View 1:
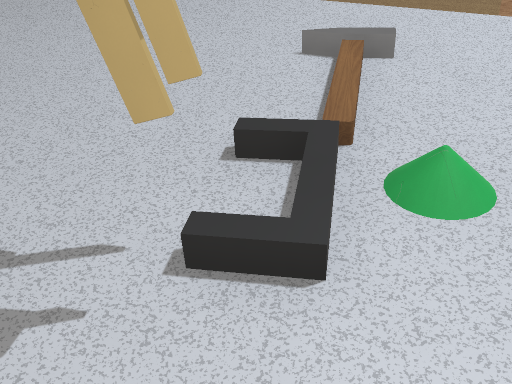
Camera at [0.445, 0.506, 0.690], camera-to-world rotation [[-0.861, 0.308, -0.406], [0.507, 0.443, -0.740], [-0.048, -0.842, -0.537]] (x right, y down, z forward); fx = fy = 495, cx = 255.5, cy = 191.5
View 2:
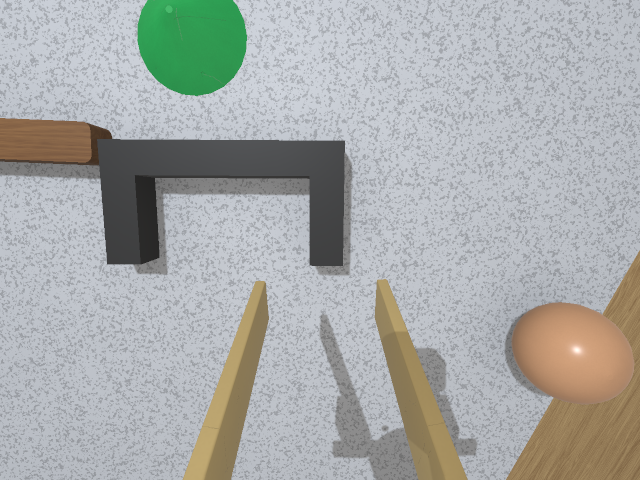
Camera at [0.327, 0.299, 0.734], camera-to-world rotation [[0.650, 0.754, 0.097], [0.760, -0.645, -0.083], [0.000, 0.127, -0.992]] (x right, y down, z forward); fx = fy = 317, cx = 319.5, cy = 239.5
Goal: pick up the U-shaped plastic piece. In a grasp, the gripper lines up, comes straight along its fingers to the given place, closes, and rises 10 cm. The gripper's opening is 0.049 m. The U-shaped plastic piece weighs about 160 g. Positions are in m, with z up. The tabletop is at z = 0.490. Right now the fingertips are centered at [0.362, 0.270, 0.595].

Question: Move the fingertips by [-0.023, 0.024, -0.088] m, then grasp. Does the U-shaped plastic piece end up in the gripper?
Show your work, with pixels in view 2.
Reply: Open fingertips: [291, 216] and [359, 215]
Their height above the table: 0.016 m
Way in: clear.
The fingers overlap it by 0.013 m from their tips.
Width at the pads: 0.023 m
Once gripped, the pads press on it head-on.
Weight: about 160 g
Center of mass: [228, 186]
The pads can hold that.
Answer: Yes.

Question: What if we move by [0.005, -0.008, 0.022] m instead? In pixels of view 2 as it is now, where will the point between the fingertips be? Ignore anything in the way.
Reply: [314, 340]

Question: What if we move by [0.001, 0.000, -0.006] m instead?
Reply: [322, 296]
